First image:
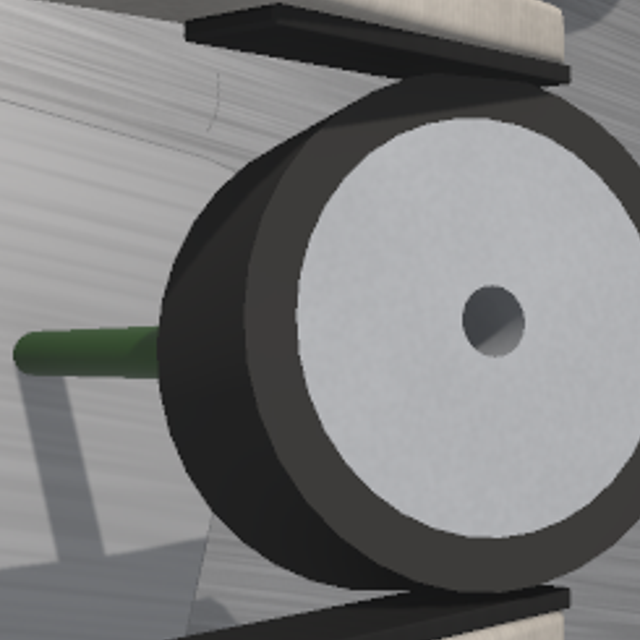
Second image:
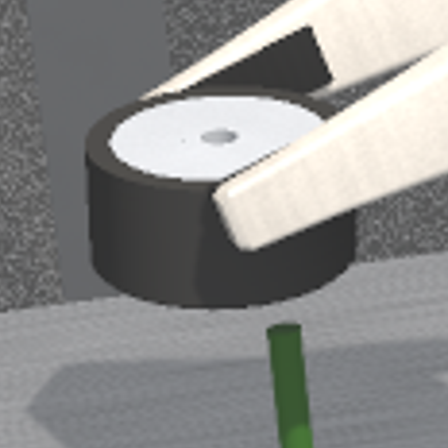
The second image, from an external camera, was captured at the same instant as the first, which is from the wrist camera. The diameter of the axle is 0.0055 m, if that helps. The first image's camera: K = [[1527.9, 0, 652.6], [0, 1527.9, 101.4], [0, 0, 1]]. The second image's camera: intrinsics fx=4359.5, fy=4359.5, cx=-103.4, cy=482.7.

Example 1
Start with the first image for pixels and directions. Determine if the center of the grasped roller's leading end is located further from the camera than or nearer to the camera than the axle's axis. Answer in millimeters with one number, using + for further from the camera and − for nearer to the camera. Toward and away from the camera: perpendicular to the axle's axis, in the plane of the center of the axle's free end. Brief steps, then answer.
The first image: leading end at [383, 350], axle at [232, 351]
The second image: leading end at [223, 256], axle at [283, 328]
Let g be the gap along the axis, d the offset away from the first image's camera, and s the offset downward in the first image
s ≈ 0.0 mm
In the first image it looks 13.1 mm out along the axis: 0.39 g + 0.92 d = 13.1
In the second image it looks 12.2 mm out along the axis: 0.94 g - 0.09 d + 0.32 s = 12.2
Solving: g = 13.8 mm, d = 8.4 mm
So: 8.4
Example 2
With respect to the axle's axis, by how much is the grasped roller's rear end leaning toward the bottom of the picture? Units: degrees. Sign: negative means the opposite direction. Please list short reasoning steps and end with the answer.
Leading end at [383, 350]
20 mm back along its center line: [493, 321]
If it were straight, that would be at [503, 348]
The difference has a component of 27.8 px toward the top of the picture
At about 12.64 px/mm, that's 27.8 / 12.64 = 2.2 mm
Its rear end leans asin(2.2 / 20) = 6° that way, so its leading end points toward the bottom of the picture
So: -6
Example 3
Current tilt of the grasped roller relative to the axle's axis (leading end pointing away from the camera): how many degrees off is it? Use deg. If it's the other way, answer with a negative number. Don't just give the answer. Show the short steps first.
Leading end at [383, 350]
20 mm back along its center line: [493, 321]
If it were straight, that would be at [503, 348]
The difference has a component of 8.6 px nearer to the camera
At about 10.6 px/mm, that's 8.6 / 10.6 = 0.8 mm
Its rear end leans asin(0.8 / 20) = 2° that way, so its leading end points further from the camera
So: 2
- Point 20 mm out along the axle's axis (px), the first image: [329, 350]
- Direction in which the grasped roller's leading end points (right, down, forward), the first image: [-0.58, 0.24, 0.78]
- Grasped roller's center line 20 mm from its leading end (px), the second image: [219, 137]
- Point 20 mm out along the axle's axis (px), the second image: [270, 208]
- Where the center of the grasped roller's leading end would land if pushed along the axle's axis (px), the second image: [233, 339]
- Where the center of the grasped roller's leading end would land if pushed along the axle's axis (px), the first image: [314, 350]
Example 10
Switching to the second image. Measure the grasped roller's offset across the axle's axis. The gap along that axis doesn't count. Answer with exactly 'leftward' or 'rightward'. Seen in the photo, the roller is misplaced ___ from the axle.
leftward
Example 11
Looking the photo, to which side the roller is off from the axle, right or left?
Left
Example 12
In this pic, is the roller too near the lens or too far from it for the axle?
Too near
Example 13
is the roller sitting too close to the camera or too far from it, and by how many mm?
too close to the camera, 2.2 mm
